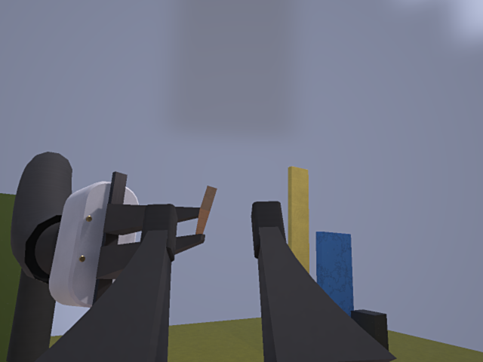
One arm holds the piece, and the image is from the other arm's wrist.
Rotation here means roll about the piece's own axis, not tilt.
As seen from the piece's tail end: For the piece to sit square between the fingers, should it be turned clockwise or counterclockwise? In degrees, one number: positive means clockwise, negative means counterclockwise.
14
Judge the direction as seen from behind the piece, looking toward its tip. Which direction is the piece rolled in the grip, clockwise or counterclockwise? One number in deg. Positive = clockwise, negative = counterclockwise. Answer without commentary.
-14
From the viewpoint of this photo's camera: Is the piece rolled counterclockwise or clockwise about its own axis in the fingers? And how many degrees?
clockwise, 14 degrees
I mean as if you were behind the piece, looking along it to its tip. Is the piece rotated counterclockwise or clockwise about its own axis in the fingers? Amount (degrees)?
counterclockwise, 14 degrees
